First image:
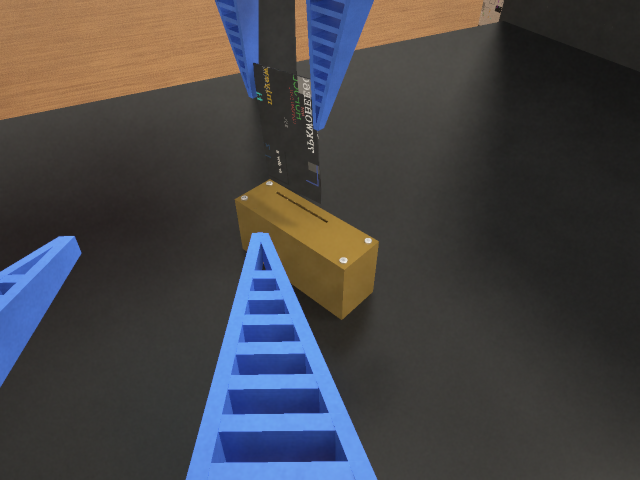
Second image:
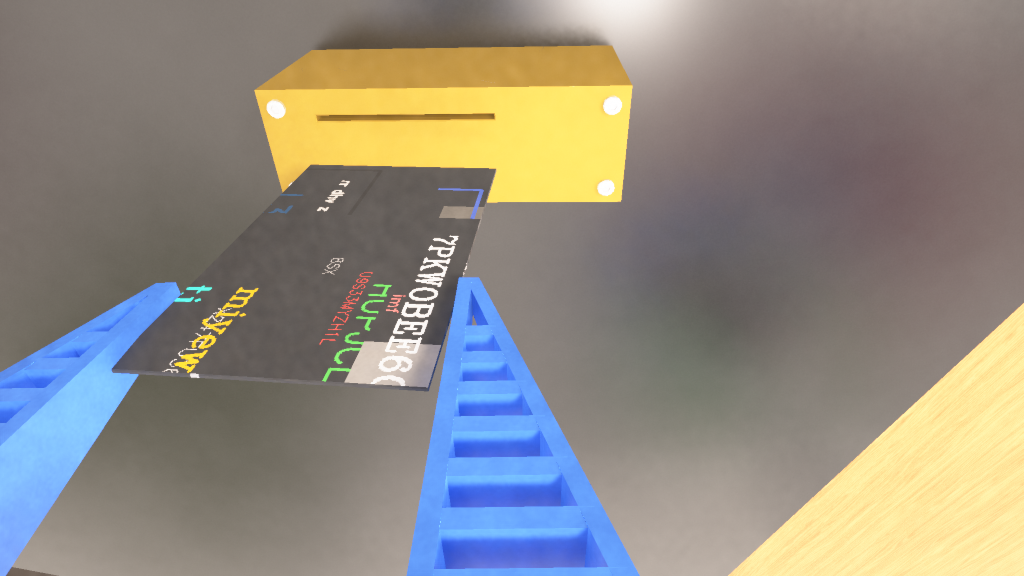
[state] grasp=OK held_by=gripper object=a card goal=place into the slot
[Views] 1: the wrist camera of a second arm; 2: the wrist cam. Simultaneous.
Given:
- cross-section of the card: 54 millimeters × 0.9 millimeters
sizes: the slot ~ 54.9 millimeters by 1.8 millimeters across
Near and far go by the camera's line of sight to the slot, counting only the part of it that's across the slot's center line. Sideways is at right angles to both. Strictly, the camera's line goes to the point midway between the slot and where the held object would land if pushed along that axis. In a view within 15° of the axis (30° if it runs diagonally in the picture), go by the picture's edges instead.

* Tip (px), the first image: [294, 190]
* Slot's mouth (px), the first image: [300, 206]
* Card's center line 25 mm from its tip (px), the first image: [291, 160]
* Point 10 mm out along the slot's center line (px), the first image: [300, 195]
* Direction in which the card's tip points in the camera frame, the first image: [0.06, 0.77, 0.64]
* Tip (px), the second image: [402, 167]
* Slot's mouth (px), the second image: [404, 117]
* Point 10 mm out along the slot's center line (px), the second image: [398, 128]
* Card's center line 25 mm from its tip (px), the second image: [376, 207]
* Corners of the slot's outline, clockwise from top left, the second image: [317, 115], [492, 113], [492, 119], [318, 121]
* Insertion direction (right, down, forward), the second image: [0.03, -0.57, 0.82]
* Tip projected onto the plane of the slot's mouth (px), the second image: [414, 142]
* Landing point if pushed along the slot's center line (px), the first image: [295, 212]

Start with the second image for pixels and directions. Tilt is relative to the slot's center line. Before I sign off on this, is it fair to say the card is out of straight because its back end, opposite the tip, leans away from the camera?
Yes

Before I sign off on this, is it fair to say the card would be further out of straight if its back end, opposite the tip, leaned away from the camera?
Yes

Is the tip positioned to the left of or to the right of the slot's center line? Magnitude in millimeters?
6.1 mm right

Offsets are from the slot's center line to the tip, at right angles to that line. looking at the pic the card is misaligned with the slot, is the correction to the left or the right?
to the left

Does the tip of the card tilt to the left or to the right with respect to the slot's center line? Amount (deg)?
3° right

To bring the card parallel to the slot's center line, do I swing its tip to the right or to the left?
Left

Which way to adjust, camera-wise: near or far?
Near.

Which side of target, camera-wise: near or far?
Far.

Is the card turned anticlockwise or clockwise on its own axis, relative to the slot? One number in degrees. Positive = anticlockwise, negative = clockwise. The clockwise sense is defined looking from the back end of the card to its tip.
0

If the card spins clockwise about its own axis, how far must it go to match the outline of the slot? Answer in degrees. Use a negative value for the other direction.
0

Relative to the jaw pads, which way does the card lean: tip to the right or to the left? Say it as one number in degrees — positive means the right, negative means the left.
6

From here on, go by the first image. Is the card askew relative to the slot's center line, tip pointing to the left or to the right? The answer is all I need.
Right

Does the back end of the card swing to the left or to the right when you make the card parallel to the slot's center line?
Right
